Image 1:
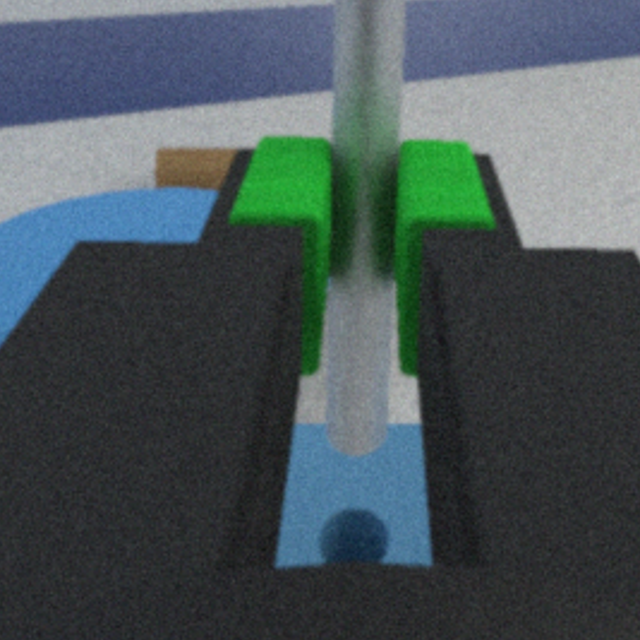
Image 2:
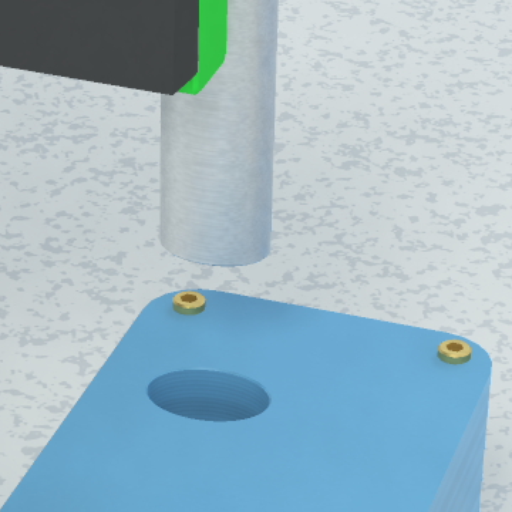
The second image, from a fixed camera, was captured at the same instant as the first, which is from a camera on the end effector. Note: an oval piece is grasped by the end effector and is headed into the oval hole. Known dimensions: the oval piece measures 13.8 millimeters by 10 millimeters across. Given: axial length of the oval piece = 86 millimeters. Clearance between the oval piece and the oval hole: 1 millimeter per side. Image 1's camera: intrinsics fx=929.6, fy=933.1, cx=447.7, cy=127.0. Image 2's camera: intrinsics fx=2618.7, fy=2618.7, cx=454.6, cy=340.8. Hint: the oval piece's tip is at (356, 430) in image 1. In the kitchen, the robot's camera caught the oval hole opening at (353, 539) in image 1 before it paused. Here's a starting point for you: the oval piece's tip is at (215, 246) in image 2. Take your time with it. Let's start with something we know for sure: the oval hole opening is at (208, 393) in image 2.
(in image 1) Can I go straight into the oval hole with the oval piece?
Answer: Yes. It's lined up and straight, so guide it straight in.
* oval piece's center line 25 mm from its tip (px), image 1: (361, 293)
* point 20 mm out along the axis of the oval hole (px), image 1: (356, 438)
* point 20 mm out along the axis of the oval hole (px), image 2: (211, 254)
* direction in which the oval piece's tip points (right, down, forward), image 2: [-0.06, 0.86, 0.51]
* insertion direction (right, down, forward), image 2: [-0.07, 0.86, 0.51]
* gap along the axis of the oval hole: 21.2 mm
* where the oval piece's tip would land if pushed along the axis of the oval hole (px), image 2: (211, 394)
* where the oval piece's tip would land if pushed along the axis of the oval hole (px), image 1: (353, 537)
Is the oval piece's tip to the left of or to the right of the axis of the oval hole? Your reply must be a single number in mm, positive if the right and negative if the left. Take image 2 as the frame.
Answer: 0.4
